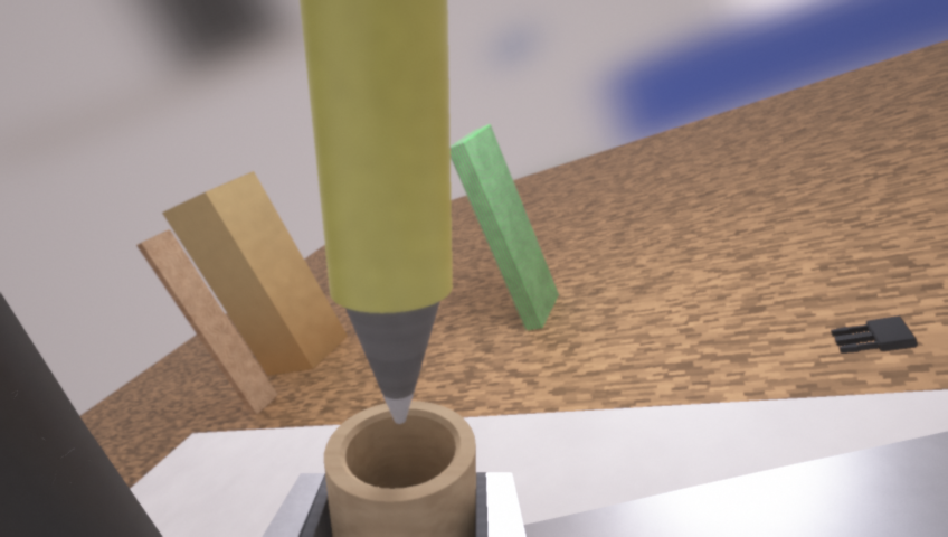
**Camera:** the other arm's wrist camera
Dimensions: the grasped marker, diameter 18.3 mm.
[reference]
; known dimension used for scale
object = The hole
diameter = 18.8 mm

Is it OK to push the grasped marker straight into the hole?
Yes. It's lined up and straight, so push it straight in.

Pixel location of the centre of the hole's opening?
(401,444)

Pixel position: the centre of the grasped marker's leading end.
(400,420)

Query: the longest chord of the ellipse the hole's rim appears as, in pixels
111 px

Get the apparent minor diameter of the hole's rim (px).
71 px

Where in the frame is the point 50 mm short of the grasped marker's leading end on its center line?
(381,109)

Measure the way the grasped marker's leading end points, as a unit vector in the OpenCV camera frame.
[0.00, 0.94, 0.34]

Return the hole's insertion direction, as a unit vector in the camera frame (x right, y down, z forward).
[0.00, 0.94, 0.34]

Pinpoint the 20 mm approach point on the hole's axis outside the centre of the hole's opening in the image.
(395,340)

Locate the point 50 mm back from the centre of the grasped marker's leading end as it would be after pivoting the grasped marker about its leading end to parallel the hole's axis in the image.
(382,109)

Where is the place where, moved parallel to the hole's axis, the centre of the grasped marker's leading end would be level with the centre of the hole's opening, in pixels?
(401,445)
